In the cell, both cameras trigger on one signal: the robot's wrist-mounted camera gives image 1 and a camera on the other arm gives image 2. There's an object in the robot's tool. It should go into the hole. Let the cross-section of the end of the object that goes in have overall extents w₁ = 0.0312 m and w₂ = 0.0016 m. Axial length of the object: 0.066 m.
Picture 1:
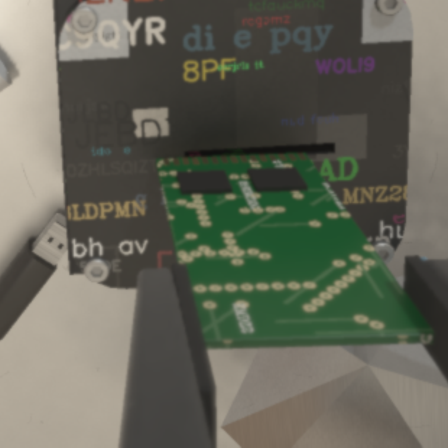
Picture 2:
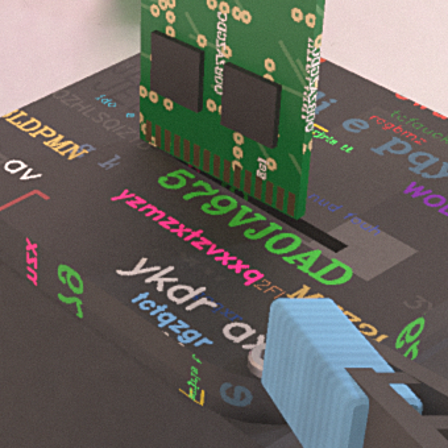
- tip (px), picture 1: (230, 159)
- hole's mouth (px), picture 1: (259, 152)
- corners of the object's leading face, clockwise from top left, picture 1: (156, 158), (305, 152), (304, 159), (156, 165)
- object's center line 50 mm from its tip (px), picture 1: (286, 280)
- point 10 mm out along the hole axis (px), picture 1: (272, 170)
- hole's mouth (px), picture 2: (254, 198)
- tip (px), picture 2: (218, 175)
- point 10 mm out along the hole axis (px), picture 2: (261, 139)
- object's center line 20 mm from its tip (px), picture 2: (224, 51)
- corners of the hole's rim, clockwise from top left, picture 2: (168, 155), (180, 149), (348, 246), (336, 253)
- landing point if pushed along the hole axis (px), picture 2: (217, 181)
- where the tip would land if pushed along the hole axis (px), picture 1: (229, 157)

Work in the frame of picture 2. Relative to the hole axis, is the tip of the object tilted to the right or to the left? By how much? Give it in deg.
right, 2.3°

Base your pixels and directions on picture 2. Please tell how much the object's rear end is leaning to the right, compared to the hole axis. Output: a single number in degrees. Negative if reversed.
-2.3

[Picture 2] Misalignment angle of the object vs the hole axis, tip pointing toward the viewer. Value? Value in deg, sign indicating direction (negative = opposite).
+1.9

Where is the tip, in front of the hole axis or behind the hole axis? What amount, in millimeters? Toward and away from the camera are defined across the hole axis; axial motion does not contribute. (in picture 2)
behind, 3.6 mm

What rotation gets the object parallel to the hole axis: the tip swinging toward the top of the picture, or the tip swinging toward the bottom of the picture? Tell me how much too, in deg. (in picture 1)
down, 0.2°

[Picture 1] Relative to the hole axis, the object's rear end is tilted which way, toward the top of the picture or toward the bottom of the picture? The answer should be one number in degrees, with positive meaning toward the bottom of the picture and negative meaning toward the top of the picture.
+0.2
